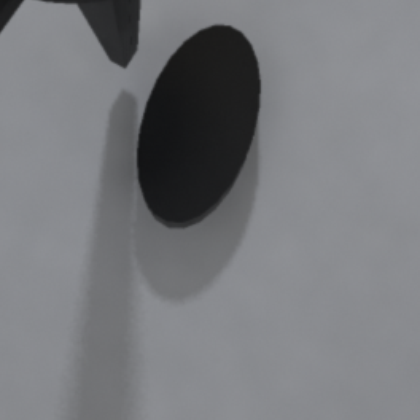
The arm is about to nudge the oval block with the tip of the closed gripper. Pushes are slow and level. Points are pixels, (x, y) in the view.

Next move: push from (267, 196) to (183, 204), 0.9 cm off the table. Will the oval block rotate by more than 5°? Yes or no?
Yes
